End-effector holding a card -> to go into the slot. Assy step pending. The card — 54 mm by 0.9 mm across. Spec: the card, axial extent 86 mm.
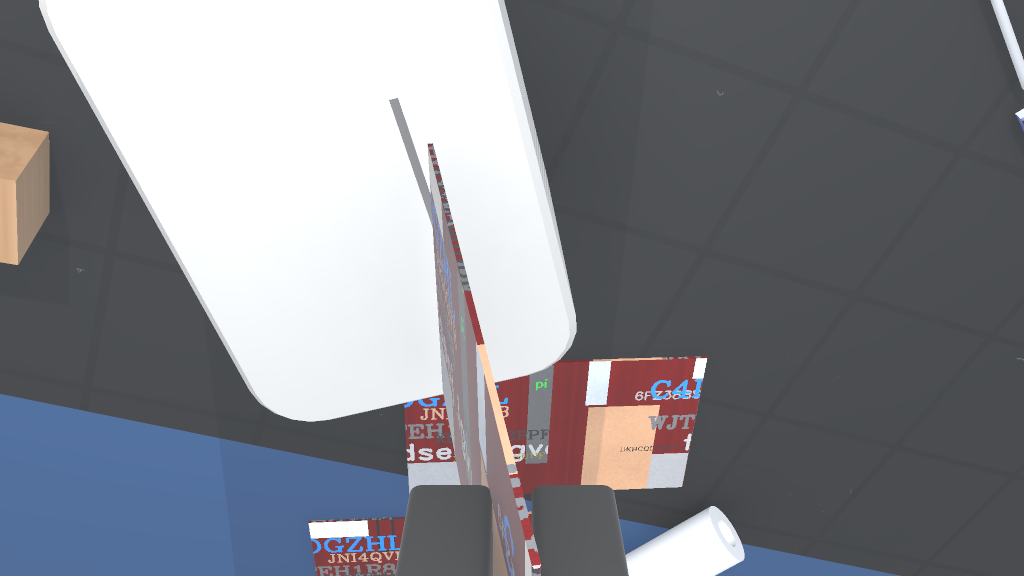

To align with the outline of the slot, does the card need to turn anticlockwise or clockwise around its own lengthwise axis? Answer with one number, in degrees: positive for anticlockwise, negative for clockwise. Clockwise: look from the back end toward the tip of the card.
13

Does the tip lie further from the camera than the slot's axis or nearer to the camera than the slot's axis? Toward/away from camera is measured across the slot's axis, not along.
further

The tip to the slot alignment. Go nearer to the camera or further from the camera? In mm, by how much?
nearer, 7.4 mm
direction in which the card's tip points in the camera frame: [-0.18, -0.57, 0.80]

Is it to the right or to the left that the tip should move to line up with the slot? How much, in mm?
right, 0.4 mm

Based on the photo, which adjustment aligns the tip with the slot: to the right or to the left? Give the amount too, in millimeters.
right, 0.4 mm
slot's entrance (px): (439, 234)
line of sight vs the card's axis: 35 degrees

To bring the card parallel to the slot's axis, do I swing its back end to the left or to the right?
left
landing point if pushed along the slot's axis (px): (437, 268)
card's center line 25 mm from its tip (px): (456, 365)
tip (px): (438, 277)
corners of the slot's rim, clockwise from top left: (390, 104), (399, 102), (480, 342), (472, 344)

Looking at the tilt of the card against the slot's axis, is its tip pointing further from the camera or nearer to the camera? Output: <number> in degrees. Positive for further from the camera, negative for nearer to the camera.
1

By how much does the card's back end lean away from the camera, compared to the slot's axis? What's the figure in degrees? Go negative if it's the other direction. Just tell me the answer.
-1
